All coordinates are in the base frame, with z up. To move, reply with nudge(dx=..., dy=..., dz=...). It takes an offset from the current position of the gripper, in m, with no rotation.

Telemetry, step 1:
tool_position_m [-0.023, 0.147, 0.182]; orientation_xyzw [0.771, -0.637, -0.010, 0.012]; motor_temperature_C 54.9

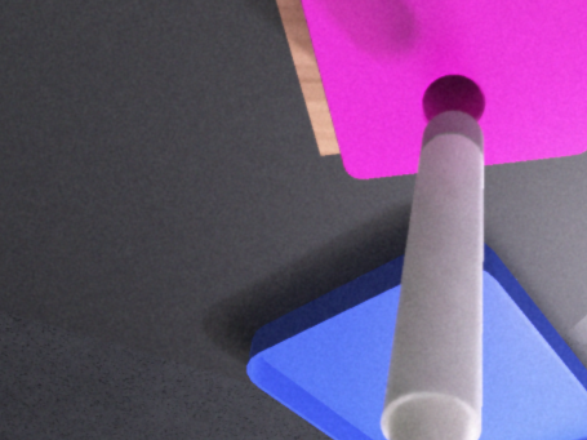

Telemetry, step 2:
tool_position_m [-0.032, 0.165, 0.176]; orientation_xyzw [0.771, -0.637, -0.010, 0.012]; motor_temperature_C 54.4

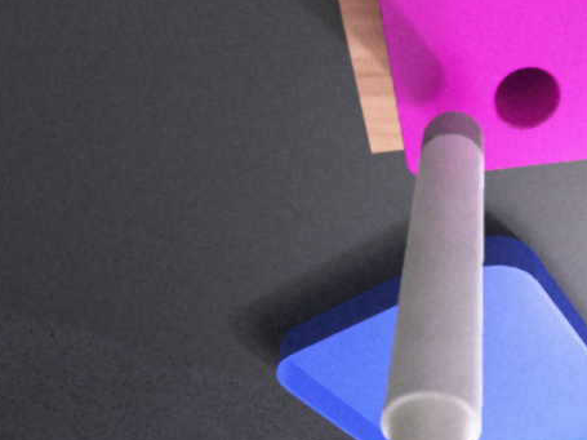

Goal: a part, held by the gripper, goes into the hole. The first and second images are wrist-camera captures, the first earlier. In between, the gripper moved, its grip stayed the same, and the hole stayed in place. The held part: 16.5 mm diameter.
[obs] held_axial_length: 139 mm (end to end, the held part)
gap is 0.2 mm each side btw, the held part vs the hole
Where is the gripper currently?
[-0.032, 0.165, 0.176]

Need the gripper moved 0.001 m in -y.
nudge(dx=0.000, dy=-0.001, dz=0.000)
